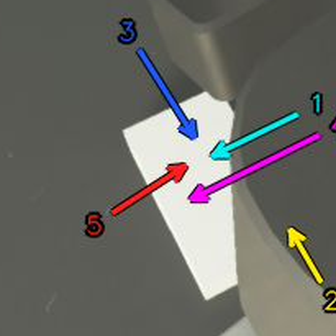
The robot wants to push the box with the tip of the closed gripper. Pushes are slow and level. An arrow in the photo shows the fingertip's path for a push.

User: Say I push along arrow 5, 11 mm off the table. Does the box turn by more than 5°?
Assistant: Yes
